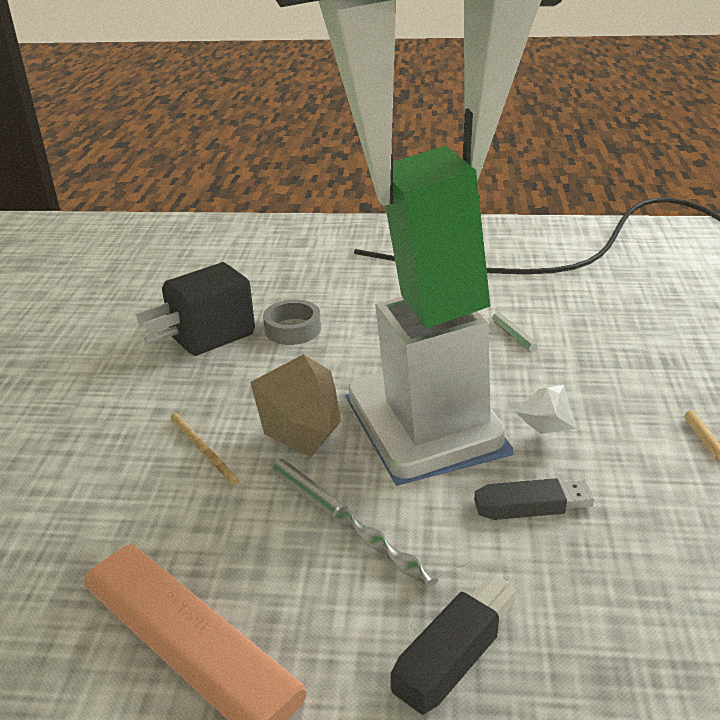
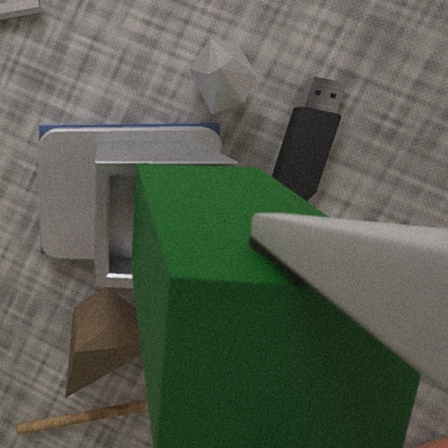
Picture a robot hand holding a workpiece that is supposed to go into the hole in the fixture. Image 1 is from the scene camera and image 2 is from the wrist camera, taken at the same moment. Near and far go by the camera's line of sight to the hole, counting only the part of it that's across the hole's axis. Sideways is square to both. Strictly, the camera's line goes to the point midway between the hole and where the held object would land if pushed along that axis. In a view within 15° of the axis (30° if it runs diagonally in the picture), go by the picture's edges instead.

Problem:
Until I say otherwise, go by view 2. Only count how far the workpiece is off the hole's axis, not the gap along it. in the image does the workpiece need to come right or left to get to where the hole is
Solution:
left
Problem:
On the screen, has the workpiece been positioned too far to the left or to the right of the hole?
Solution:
It has been positioned too far to the right.
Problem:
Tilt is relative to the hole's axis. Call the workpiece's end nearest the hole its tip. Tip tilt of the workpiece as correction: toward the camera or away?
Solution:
As correction, the tip should be tilted 4° away from the camera.
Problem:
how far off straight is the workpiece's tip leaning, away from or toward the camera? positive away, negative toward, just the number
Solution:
-4°
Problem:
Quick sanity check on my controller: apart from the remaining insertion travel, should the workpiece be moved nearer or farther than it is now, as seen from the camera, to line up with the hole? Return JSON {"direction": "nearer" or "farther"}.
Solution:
{"direction": "farther"}
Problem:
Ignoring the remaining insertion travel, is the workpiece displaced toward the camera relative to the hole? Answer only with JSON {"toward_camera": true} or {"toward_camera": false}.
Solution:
{"toward_camera": true}
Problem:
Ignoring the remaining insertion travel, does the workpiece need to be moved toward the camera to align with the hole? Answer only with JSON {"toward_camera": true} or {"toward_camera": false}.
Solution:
{"toward_camera": false}
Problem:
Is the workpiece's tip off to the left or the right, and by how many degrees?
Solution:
The right, 2°
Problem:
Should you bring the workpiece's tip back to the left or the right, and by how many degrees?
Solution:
The left, 2°
